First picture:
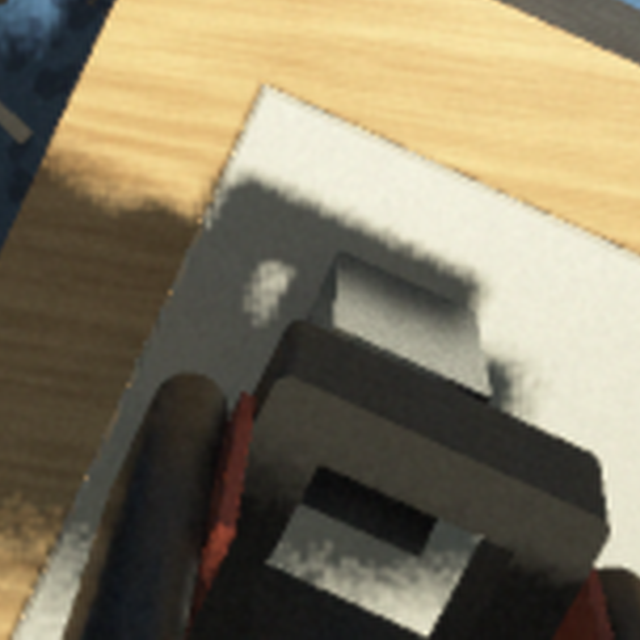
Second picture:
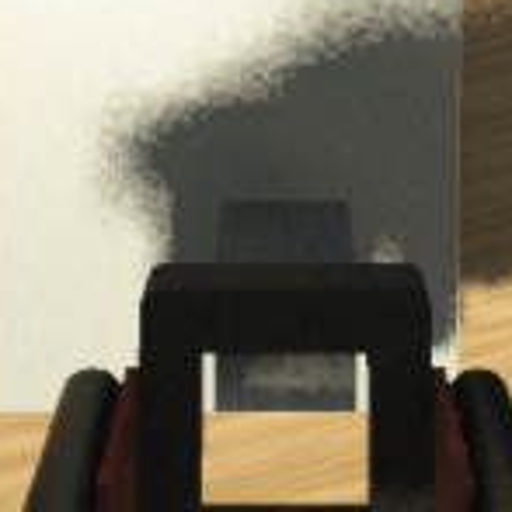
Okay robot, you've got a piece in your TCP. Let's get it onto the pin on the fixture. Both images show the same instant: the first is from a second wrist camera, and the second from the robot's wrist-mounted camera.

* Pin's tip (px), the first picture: [377, 441]
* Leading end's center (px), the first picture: [378, 519]
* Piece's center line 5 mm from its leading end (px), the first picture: [375, 559]
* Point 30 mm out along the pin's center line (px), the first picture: [380, 633]
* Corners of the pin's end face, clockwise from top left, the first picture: [334, 325], [491, 397], [420, 558], [262, 486]
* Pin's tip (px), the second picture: [285, 342]
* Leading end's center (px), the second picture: [285, 411]
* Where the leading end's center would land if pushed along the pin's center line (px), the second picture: [285, 342]
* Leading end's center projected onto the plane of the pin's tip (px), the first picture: [377, 441]
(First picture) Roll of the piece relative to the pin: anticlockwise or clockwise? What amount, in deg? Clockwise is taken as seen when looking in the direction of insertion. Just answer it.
0°
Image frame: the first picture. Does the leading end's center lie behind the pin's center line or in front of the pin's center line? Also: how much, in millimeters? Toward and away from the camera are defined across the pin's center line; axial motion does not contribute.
0.0 mm
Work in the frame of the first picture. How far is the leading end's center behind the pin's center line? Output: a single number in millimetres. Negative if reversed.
0.0
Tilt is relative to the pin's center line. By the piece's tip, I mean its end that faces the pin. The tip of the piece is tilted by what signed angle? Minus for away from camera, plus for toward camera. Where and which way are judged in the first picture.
+10°
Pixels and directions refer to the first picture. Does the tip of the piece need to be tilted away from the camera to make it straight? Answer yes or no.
yes
